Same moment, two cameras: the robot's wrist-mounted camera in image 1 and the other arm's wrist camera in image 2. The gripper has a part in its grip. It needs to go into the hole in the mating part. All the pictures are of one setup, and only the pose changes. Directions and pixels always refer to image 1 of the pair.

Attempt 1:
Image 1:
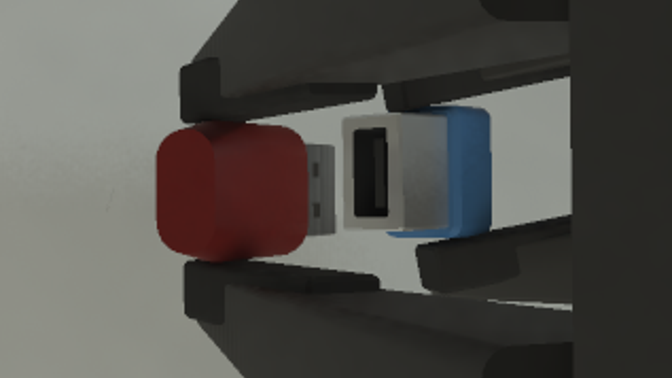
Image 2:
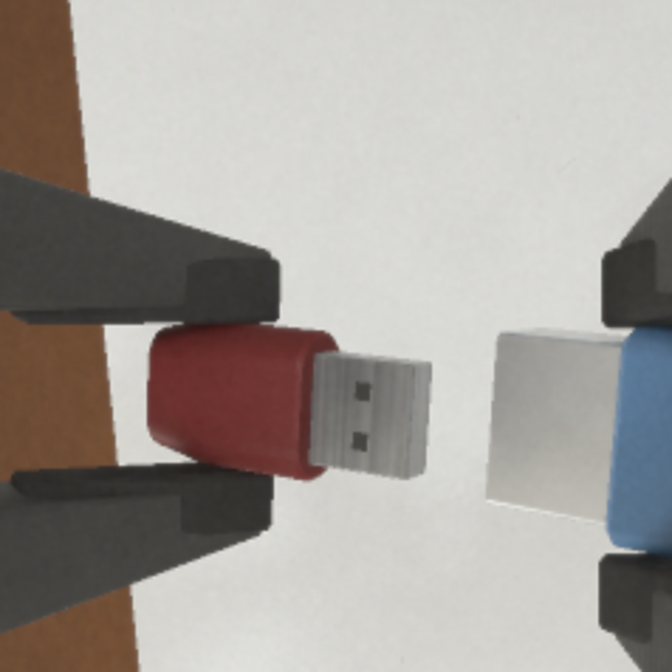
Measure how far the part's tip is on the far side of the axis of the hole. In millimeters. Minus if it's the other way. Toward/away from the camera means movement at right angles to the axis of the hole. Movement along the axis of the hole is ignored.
+0.8

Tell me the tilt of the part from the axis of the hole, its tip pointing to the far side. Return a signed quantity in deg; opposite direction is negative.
+7

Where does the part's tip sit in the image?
(319, 190)

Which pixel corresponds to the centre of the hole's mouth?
(370, 173)

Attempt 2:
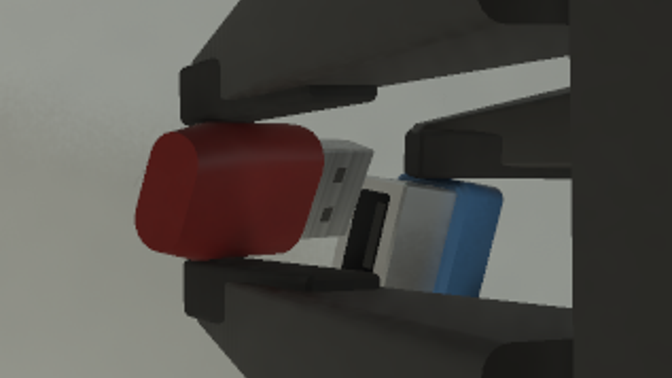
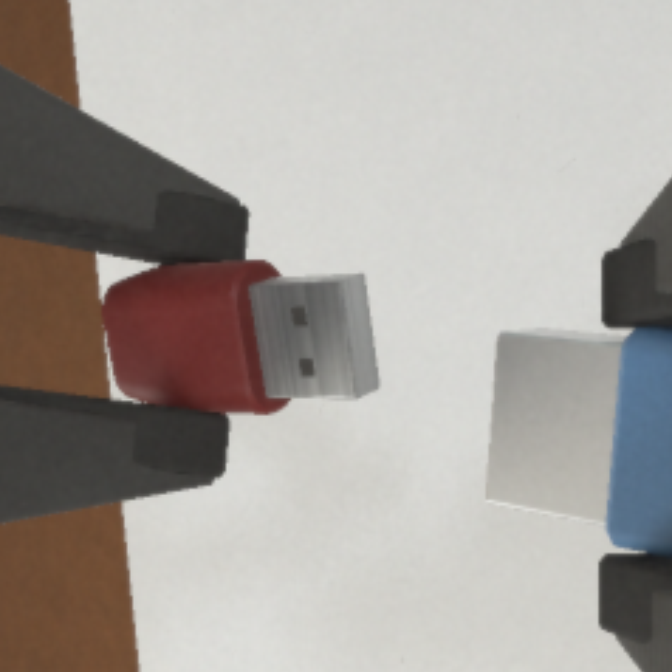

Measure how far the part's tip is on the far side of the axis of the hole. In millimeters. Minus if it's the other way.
-6.2

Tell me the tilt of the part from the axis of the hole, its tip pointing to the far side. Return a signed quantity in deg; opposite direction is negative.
0

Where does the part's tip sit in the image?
(346, 188)

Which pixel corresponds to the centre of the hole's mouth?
(365, 233)
